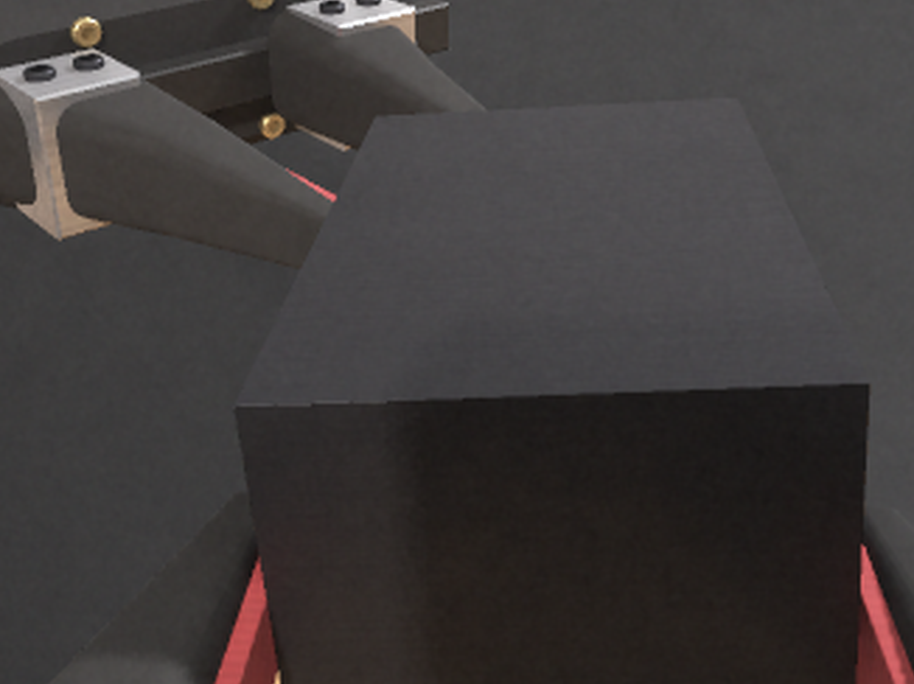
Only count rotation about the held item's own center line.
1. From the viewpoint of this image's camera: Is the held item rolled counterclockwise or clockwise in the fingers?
counterclockwise

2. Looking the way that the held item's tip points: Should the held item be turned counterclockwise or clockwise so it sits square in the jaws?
clockwise

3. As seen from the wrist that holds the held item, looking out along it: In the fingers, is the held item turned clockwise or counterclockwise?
counterclockwise
